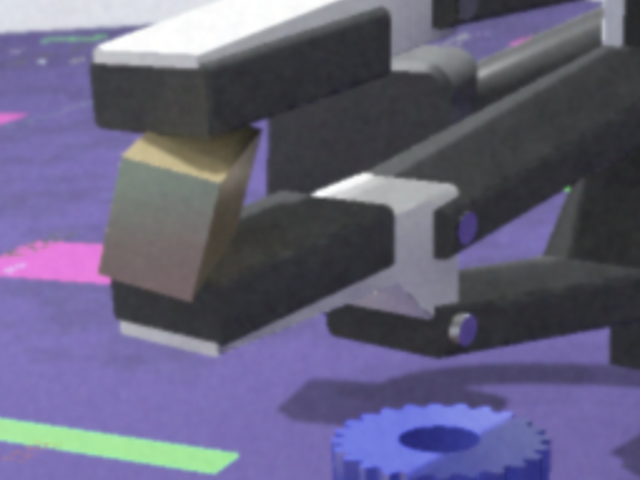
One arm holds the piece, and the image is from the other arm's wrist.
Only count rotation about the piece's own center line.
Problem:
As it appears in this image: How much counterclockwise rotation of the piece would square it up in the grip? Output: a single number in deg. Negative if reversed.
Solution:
+17

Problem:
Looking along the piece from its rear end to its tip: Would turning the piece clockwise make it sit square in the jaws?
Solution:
yes

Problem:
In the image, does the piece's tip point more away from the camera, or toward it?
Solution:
toward
